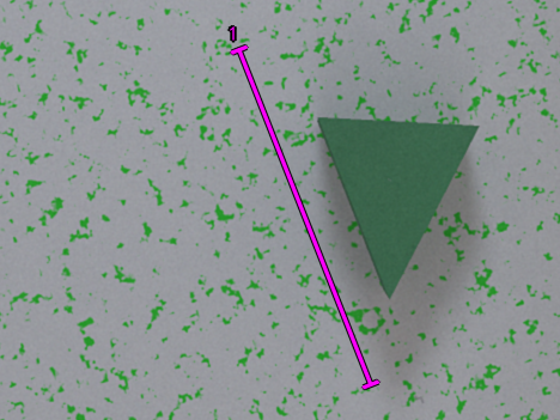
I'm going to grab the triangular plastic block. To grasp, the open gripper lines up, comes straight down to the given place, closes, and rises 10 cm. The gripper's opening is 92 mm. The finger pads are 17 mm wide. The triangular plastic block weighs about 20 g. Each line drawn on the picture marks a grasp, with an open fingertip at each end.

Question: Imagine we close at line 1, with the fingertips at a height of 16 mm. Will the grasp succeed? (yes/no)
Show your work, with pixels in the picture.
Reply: Open fingertips: [239, 49] and [370, 384]
Way in: clear.
Between the pads: nothing. They close 4 mm to the side of it.
Answer: no
